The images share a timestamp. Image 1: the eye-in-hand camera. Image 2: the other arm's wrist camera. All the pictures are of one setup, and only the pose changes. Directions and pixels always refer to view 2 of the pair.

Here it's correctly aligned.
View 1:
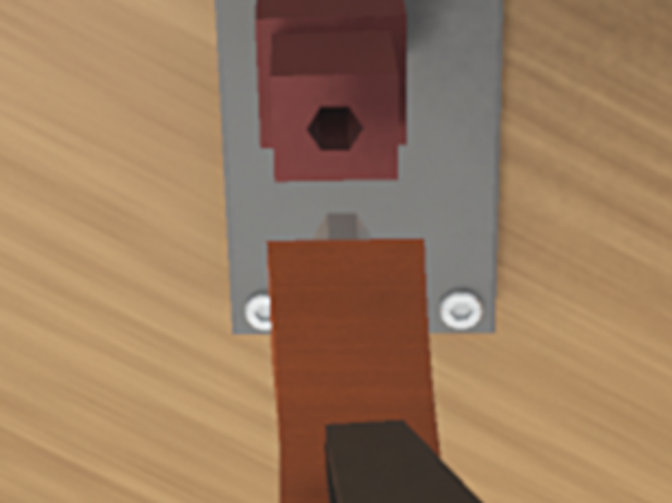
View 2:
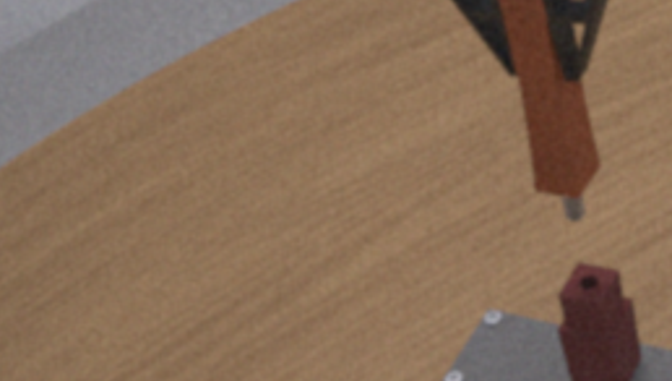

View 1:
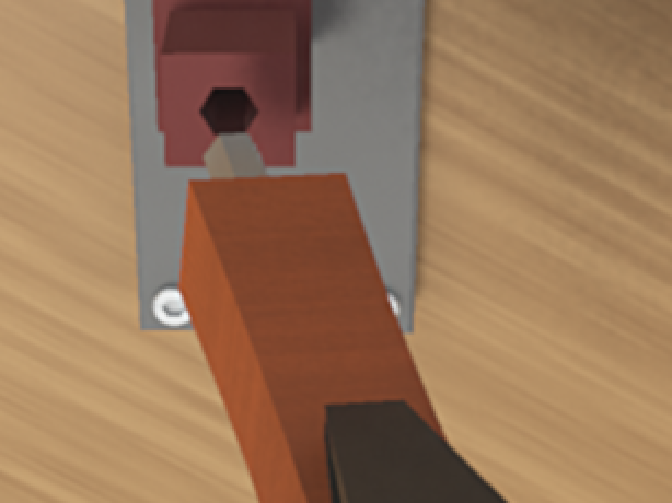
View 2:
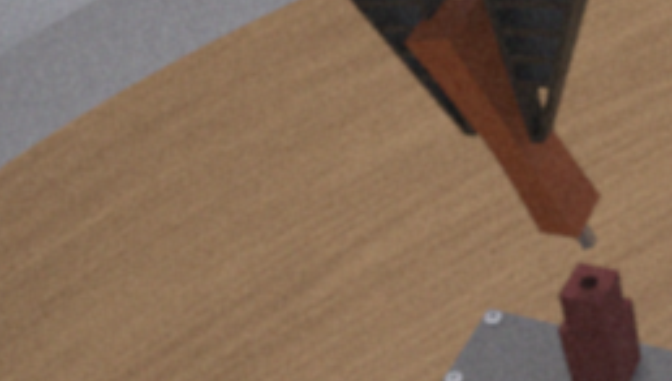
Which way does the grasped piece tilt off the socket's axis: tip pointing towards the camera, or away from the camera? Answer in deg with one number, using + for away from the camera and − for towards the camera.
7.0
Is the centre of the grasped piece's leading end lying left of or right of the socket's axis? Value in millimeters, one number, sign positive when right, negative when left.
2.2
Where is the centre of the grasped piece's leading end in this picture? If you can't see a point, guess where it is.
[588, 242]
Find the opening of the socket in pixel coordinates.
[588, 282]

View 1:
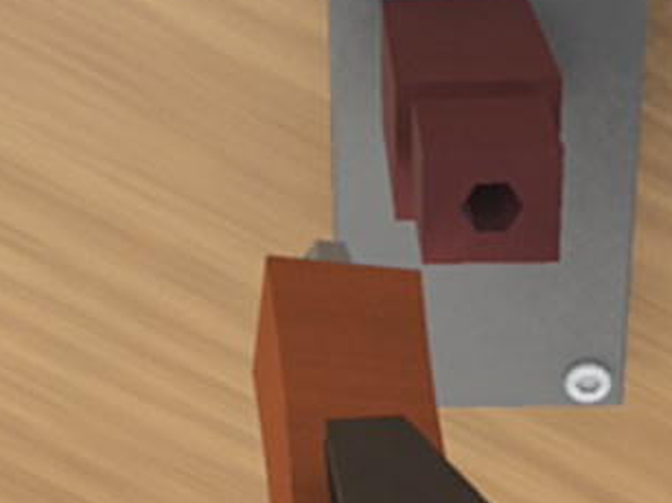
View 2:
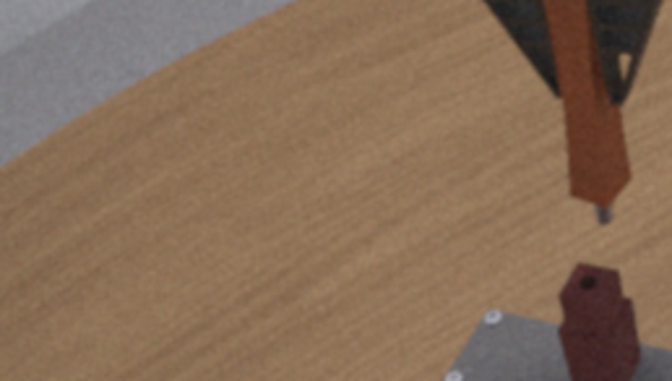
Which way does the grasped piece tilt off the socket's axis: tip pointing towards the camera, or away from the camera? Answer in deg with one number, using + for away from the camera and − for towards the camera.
3.2
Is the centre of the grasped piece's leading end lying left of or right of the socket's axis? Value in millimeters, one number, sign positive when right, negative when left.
8.0
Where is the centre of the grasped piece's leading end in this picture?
[605, 219]
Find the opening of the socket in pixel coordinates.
[588, 282]

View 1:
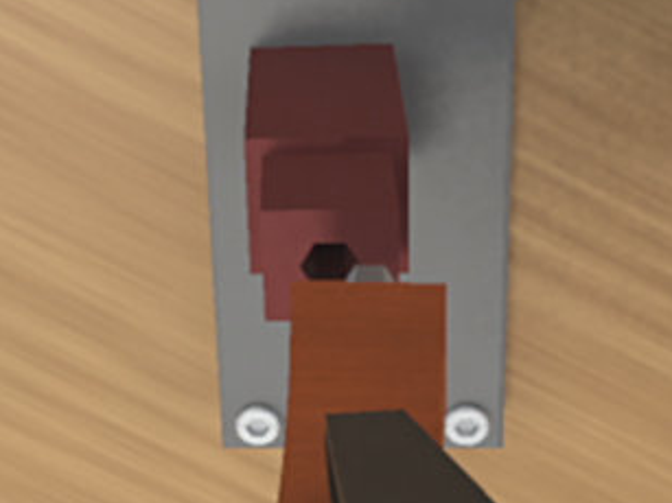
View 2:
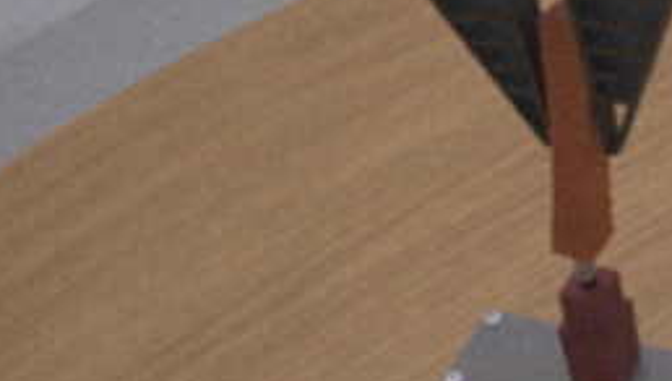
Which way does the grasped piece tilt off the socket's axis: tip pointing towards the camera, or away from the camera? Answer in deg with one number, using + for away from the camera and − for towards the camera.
0.0
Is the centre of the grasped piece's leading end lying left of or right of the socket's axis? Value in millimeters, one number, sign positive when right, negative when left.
-0.9
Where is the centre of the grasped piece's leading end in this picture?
[584, 276]
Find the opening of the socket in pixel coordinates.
[588, 282]

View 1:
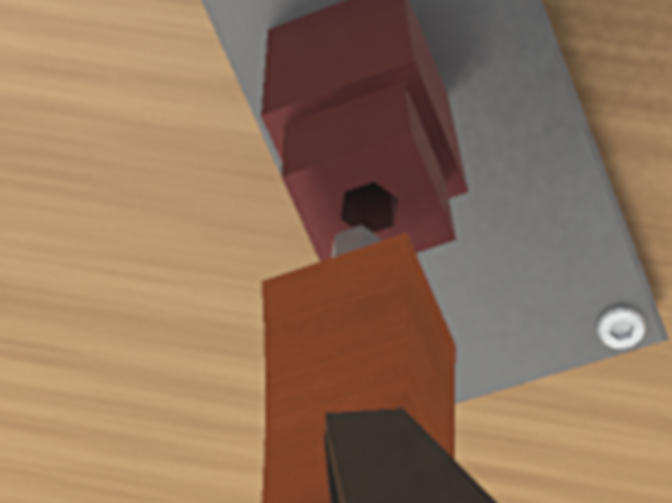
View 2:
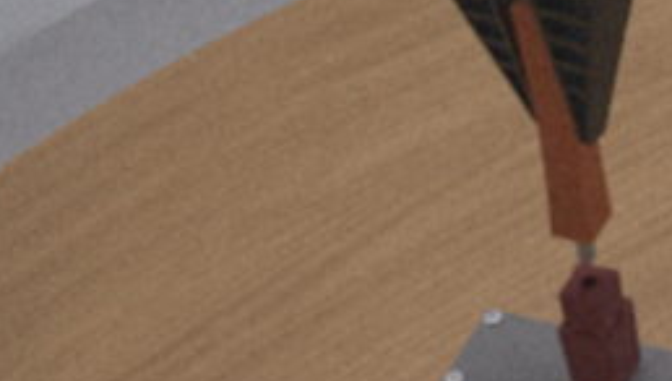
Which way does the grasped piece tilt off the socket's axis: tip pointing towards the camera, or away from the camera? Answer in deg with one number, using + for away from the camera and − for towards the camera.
-0.2
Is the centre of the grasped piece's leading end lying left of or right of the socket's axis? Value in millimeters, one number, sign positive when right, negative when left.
1.0
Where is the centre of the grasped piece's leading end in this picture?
[587, 258]
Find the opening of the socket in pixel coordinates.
[588, 282]

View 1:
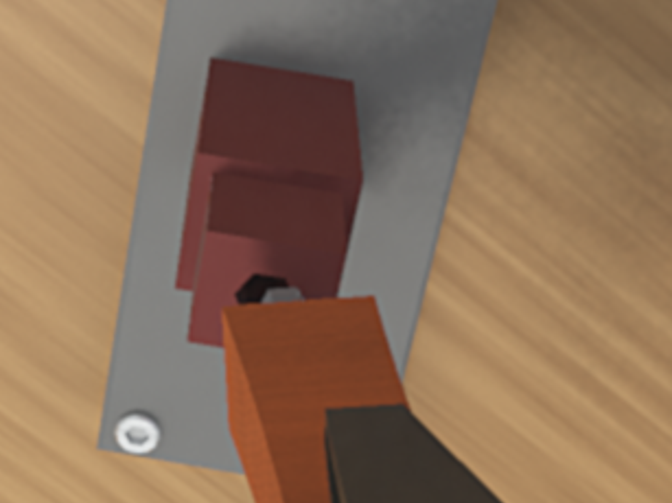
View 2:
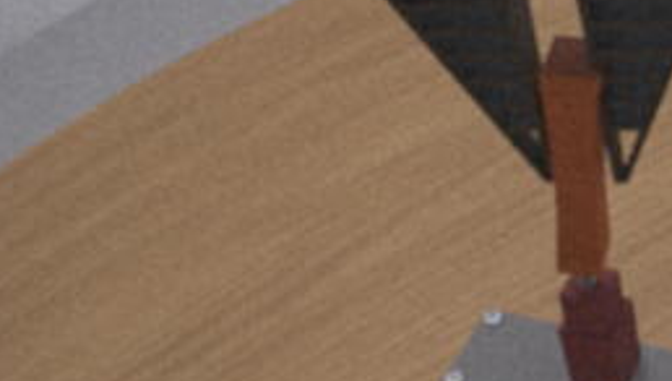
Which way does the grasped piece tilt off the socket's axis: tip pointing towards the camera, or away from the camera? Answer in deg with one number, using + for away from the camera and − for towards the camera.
10.2
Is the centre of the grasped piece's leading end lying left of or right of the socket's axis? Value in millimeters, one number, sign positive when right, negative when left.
-0.8
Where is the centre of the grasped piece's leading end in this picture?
[586, 282]
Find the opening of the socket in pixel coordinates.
[588, 282]
